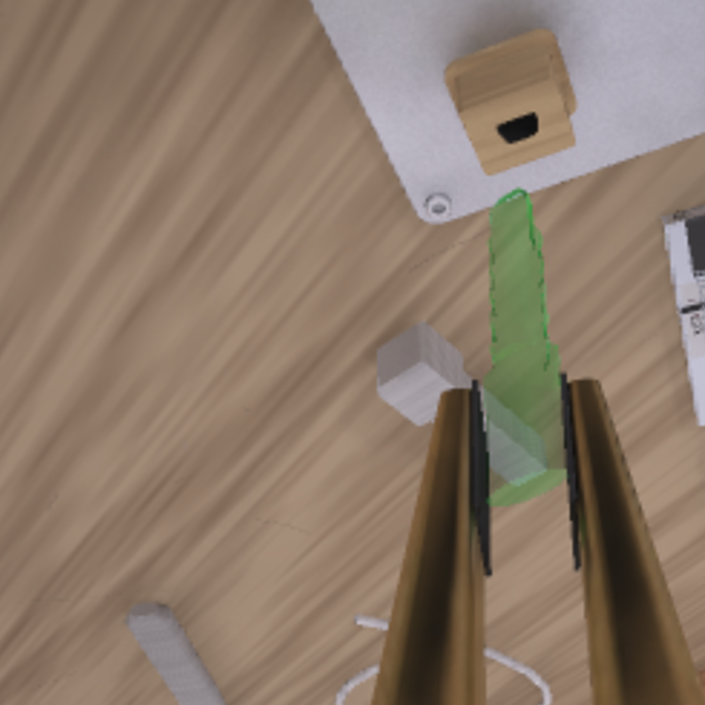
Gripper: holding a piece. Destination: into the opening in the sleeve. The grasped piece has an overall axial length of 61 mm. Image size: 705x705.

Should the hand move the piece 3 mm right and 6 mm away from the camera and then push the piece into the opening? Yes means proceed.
No. Swing the piece's tail end 4.4° right, pivoting on its leading end. Roll it 15.7° clockwise, as seen from its tail end. Then make that move, and slide it straight in.

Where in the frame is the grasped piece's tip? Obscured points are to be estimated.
(512, 196)

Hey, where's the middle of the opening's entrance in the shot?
(519, 129)

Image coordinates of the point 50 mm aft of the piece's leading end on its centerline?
(524, 423)

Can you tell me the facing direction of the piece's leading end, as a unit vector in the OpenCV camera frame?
[-0.01, -0.76, 0.65]

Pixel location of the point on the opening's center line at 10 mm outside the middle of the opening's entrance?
(525, 160)

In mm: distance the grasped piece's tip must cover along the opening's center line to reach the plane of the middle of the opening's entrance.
28 mm

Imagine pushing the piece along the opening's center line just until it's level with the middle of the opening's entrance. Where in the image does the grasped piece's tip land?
(496, 105)

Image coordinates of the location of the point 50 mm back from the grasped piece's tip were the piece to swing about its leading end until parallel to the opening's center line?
(552, 419)
